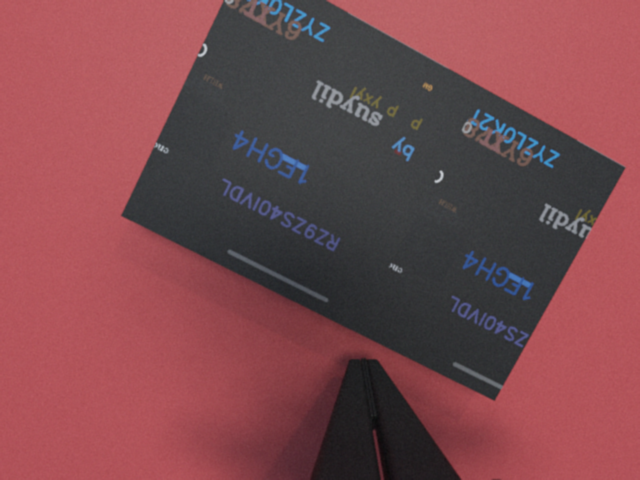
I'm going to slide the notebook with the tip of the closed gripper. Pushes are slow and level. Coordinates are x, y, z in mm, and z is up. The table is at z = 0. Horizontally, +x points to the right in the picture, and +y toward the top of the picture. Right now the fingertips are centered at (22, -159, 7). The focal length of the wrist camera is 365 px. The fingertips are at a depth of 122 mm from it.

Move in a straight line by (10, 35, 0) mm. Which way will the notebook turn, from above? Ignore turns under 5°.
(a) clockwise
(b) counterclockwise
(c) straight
b

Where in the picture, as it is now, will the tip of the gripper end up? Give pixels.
(393, 261)

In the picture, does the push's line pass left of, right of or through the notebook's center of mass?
Right of it
